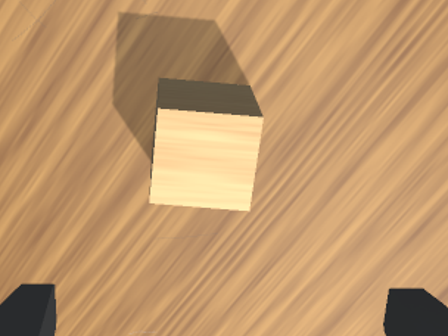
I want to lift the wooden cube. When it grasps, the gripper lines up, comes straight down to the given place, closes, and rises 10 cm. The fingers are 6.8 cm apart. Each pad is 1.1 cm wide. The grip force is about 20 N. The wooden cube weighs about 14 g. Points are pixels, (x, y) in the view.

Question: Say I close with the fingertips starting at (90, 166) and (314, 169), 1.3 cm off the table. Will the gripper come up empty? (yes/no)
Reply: no
